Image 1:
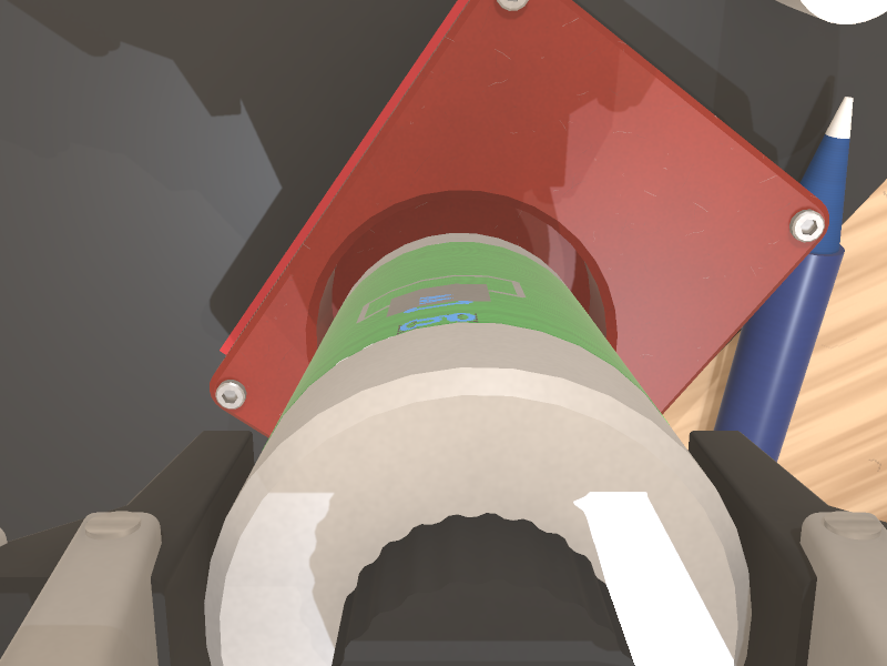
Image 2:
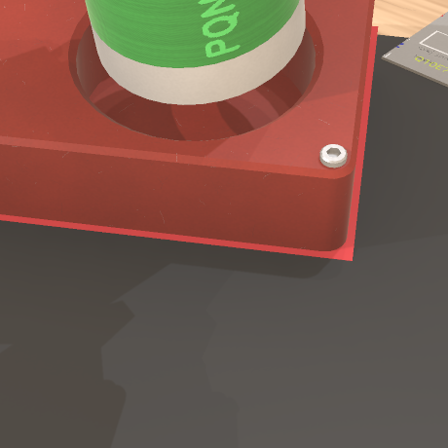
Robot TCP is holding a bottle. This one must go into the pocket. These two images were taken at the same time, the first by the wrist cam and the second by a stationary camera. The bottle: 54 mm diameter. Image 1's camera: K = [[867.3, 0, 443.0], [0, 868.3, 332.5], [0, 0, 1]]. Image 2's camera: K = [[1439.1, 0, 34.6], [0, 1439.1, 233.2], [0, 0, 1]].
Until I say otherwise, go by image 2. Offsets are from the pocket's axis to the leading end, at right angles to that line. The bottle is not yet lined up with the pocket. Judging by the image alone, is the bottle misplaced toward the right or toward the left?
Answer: Toward the right
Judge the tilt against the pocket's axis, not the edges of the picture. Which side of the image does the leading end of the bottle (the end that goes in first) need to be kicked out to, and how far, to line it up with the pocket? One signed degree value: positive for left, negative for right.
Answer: 7°
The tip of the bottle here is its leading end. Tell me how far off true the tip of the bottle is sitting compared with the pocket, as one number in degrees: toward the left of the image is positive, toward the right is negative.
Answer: -7°
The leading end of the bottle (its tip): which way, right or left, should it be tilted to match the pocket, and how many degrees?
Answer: Left, 7°
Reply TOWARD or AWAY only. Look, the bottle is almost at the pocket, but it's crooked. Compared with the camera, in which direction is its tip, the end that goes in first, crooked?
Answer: AWAY
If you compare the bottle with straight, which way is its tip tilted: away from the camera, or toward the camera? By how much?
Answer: Away from the camera, 2 degrees
